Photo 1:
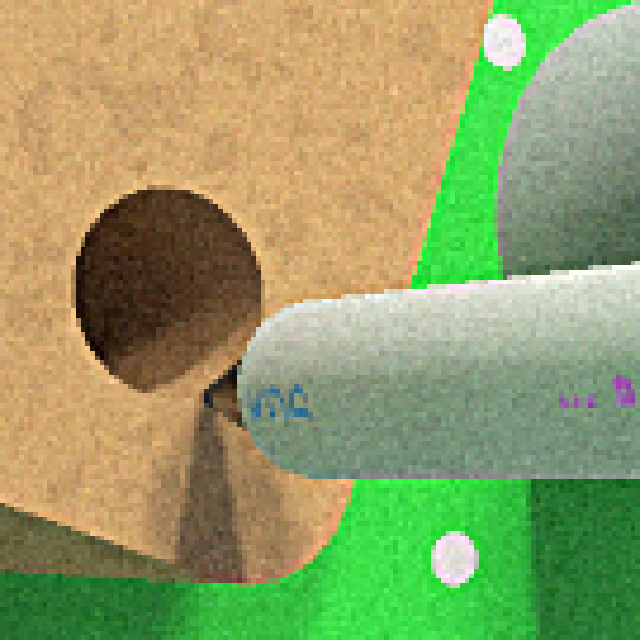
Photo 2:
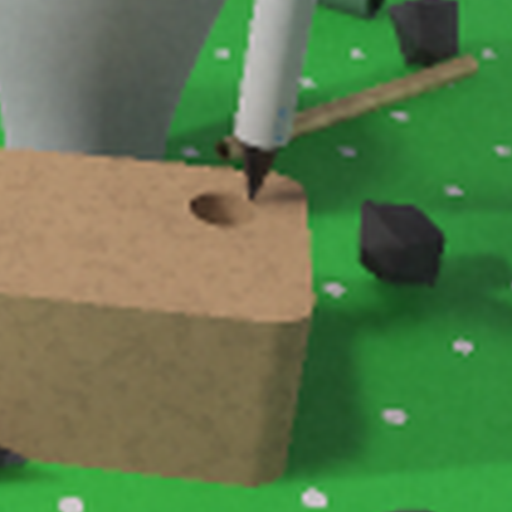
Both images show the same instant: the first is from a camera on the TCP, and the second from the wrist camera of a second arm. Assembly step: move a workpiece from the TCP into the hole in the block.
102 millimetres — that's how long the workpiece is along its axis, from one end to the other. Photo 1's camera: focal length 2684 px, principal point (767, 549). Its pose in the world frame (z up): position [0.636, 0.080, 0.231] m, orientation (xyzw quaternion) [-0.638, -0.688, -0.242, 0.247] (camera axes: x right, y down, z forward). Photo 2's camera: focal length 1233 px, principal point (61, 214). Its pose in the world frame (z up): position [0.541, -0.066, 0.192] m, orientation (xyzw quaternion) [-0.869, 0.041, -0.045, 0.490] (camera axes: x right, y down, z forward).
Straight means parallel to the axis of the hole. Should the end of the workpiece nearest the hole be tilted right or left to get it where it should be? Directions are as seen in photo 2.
right
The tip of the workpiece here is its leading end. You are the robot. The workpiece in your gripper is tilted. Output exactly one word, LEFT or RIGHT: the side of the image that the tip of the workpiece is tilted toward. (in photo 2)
LEFT
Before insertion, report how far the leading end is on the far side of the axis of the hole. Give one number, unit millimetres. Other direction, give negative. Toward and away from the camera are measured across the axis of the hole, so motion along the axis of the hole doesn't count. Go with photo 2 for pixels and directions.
+6
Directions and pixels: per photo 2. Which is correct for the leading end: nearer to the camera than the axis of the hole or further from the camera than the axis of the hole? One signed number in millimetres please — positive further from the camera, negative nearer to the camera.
+6
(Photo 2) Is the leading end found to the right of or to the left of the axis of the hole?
Right
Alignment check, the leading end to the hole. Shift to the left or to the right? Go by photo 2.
Left
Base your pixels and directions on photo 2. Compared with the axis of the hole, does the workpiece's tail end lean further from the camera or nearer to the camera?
Nearer
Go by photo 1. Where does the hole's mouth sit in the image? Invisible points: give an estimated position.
(170, 292)
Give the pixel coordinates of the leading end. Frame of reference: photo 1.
(209, 396)
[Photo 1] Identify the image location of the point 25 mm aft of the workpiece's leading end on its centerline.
(363, 387)
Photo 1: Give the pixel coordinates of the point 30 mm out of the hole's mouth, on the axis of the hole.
(383, 268)
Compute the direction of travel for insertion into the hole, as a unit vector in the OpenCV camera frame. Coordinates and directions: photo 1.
[-0.65, -0.02, 0.76]
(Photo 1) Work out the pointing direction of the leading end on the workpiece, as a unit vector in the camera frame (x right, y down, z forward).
[-0.60, -0.02, 0.80]
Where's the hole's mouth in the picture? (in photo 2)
(223, 208)
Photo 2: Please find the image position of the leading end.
(251, 199)
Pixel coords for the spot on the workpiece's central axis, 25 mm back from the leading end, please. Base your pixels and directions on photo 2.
(266, 108)
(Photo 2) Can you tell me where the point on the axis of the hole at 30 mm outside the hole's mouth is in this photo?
(238, 93)
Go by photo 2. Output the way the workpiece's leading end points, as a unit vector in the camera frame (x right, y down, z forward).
[-0.06, 0.82, 0.57]
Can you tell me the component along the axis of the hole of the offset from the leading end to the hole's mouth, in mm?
0
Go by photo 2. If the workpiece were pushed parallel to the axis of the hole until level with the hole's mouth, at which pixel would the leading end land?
(251, 199)
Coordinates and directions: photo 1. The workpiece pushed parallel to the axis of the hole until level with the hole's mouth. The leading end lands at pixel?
(208, 396)
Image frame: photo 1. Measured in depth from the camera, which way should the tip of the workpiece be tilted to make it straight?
Toward the camera
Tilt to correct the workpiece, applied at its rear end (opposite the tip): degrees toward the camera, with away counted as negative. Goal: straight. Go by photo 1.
-3.9°
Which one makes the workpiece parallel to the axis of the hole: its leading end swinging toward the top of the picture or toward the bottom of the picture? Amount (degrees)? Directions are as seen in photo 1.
0.3° up
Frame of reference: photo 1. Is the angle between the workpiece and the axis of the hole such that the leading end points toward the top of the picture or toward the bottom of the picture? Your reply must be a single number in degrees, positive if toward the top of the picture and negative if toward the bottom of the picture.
-0.3
